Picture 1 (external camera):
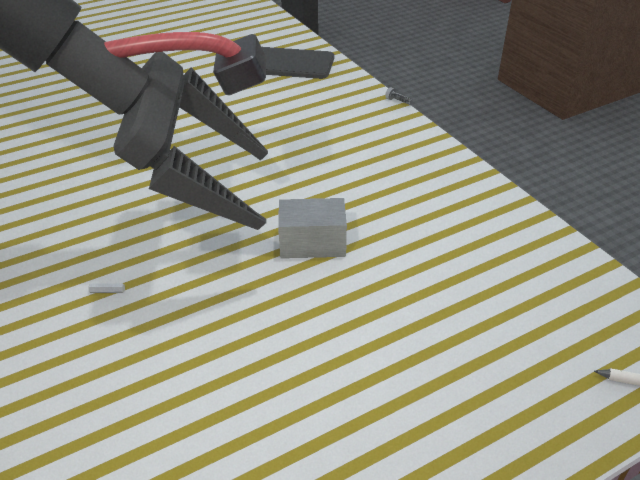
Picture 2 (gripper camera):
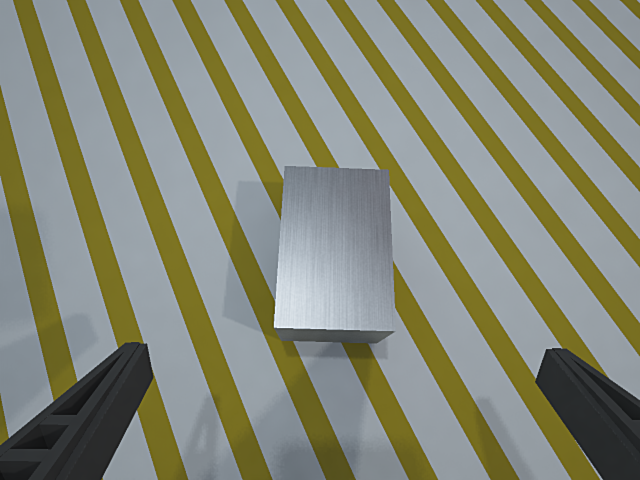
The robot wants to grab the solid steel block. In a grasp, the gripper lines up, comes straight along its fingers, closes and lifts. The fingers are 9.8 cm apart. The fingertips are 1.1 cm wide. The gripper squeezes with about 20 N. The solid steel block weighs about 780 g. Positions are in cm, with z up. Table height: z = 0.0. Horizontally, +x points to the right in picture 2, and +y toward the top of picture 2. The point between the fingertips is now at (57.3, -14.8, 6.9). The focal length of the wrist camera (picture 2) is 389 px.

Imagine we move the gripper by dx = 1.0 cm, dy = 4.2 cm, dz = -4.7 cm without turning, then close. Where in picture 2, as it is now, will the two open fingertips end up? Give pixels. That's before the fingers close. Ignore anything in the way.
(236, 258) and (478, 263)

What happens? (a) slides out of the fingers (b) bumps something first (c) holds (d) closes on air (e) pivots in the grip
c

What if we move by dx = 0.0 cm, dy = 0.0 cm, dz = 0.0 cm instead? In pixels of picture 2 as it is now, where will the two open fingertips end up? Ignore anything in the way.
(151, 360) and (539, 365)

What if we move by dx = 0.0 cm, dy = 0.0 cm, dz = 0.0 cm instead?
(149, 361) and (538, 366)
